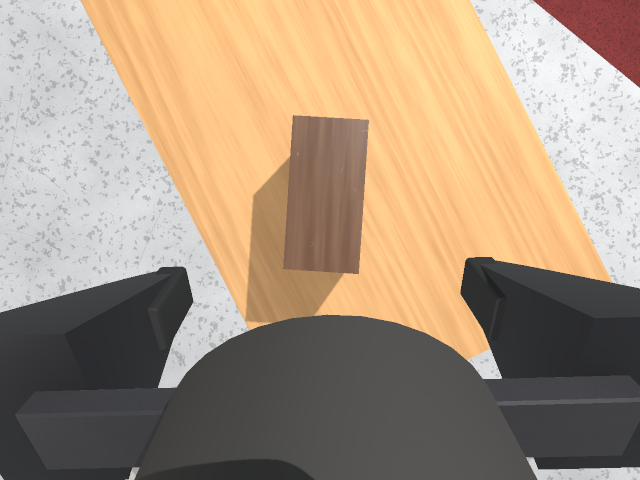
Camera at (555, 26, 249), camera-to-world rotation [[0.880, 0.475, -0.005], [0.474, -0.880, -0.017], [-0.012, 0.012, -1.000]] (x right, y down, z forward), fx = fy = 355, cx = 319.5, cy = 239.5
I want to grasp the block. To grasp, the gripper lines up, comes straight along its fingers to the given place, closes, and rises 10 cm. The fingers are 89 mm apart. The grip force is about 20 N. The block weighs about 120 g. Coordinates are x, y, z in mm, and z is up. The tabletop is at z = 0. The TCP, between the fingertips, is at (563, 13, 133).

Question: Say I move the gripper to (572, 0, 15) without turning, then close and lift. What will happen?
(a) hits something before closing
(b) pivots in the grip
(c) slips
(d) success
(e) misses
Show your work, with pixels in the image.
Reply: Open fingertips: (259, 283) and (394, 279)
Their height above the table: 15 mm
Way in: clear.
Between the pads: nothing. They close 5 mm to the side of it.
Answer: e

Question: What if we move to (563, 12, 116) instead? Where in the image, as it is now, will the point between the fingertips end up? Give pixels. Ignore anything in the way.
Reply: (324, 277)

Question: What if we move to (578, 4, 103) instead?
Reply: (346, 307)
